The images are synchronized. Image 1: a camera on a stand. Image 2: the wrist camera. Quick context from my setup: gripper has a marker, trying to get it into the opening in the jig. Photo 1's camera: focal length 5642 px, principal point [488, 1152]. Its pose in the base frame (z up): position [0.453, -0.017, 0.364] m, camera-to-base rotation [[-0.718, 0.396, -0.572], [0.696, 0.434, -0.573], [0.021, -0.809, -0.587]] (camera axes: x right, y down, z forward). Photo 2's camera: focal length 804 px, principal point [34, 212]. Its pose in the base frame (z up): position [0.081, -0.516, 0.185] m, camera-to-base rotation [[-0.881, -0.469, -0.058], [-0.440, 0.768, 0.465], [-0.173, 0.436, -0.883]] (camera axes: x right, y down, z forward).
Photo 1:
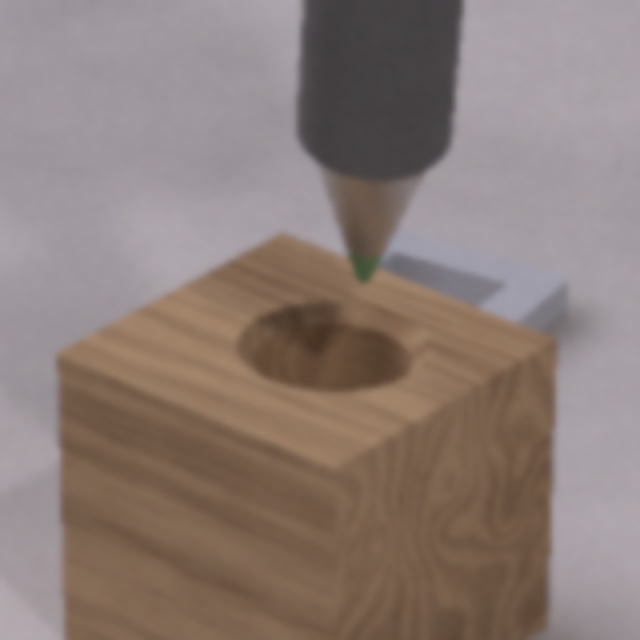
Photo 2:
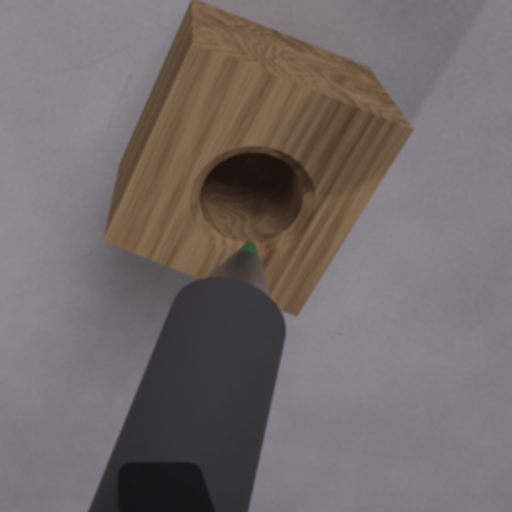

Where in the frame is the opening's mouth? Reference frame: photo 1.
[333, 346]
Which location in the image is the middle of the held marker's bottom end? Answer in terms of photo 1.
[363, 278]
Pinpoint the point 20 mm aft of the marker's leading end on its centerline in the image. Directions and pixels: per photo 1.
[372, 149]
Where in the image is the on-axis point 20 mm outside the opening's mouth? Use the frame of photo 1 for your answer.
[334, 196]
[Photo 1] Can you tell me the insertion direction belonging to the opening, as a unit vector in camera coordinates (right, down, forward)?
[-0.02, 0.81, 0.59]
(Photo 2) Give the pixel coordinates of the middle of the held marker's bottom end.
[250, 245]
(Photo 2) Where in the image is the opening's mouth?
[251, 202]
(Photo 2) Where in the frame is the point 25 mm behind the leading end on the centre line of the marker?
[224, 331]
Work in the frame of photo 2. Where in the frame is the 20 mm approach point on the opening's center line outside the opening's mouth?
[259, 252]
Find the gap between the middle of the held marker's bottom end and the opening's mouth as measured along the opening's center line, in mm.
10.0
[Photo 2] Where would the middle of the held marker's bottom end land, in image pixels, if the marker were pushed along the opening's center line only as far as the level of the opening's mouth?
[247, 221]
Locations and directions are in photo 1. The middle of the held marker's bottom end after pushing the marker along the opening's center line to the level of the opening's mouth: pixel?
[363, 353]
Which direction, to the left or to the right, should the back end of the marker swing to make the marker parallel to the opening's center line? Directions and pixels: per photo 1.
Left
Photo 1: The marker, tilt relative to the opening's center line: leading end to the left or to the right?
Left
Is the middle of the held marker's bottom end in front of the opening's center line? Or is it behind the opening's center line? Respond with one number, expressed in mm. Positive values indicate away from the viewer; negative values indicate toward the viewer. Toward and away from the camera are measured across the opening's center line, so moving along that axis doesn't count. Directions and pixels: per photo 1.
-1.7
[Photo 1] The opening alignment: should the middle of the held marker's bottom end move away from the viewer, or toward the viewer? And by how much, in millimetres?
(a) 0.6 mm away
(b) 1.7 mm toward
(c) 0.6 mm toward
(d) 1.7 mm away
d
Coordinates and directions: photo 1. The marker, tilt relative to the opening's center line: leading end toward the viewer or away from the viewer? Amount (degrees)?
14 degrees away
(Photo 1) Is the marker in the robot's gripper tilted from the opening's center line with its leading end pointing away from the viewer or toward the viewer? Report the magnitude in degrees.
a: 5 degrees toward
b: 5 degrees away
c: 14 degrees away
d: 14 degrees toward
c
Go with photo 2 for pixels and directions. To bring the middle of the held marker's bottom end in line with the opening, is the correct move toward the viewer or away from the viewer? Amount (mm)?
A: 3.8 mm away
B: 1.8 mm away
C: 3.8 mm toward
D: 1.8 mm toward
C
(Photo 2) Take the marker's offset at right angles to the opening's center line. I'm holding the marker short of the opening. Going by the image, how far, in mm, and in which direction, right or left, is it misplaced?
1.3 mm, left
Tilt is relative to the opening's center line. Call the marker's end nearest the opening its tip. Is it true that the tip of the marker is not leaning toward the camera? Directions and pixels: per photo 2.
No
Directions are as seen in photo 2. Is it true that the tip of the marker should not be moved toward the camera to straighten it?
Yes
